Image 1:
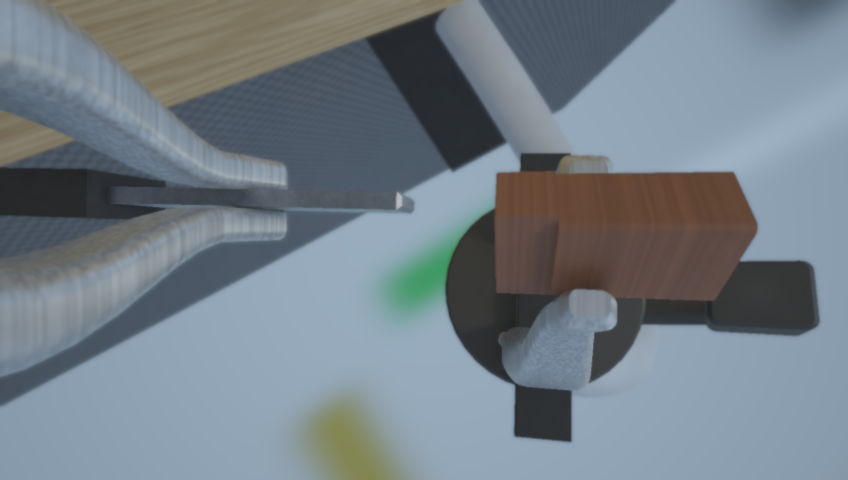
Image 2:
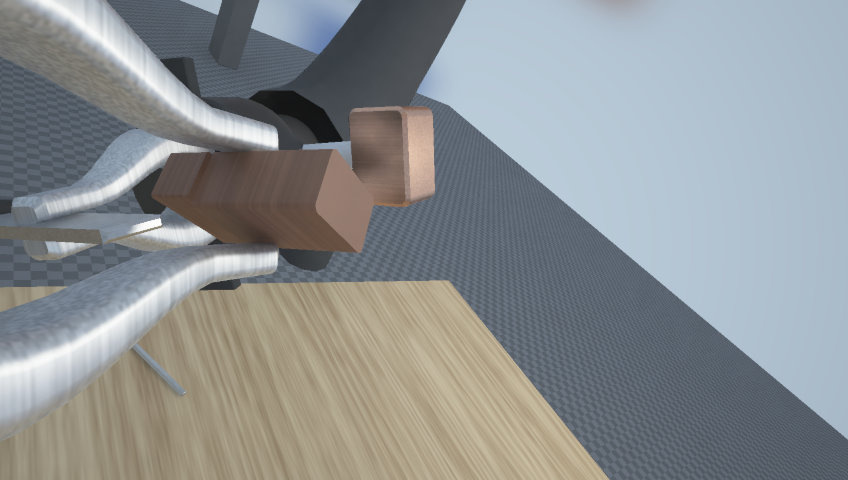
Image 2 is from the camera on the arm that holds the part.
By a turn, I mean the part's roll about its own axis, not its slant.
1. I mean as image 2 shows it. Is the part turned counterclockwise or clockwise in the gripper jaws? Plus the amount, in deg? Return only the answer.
clockwise, 27°
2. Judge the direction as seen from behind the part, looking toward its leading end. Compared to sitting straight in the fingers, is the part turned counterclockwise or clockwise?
clockwise
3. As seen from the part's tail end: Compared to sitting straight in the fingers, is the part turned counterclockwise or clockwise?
clockwise
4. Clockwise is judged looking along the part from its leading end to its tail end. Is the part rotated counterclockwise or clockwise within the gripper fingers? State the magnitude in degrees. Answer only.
counterclockwise, 27°
